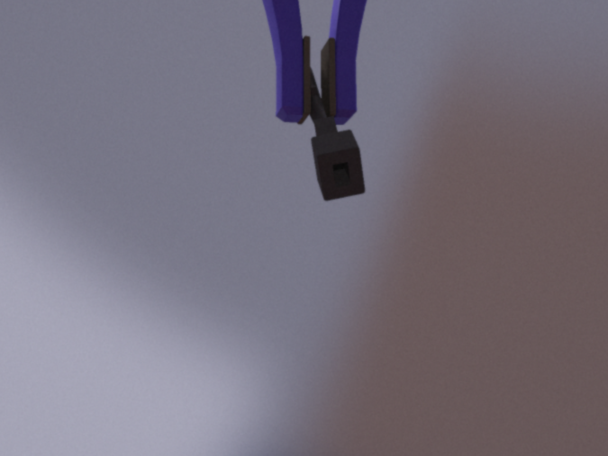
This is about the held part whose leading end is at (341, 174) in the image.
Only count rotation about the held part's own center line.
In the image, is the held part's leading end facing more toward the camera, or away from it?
toward
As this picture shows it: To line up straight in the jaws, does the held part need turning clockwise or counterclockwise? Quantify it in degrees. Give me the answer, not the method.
clockwise, 16°
